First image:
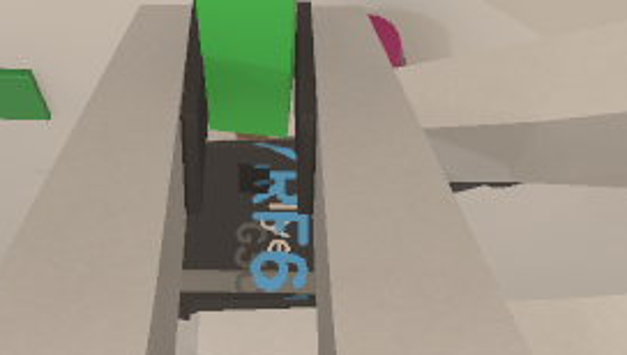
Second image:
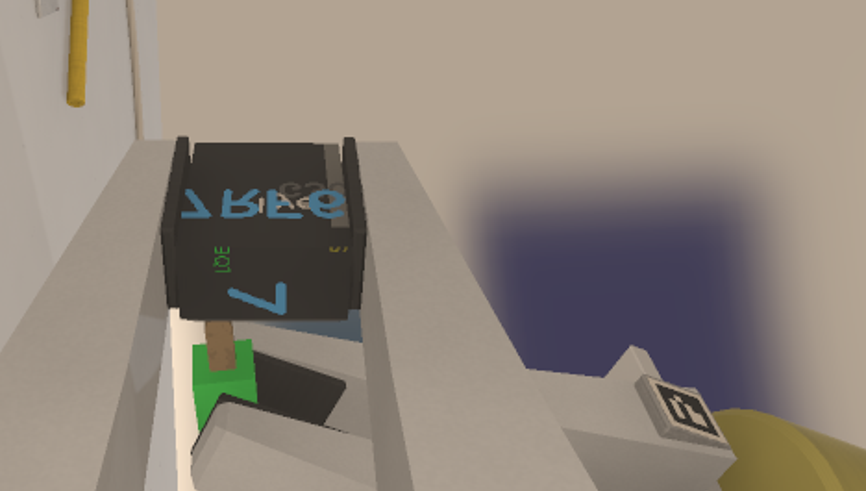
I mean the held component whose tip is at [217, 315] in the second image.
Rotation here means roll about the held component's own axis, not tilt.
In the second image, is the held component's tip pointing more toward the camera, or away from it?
toward
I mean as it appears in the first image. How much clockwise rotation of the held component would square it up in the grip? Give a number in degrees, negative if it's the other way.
-6
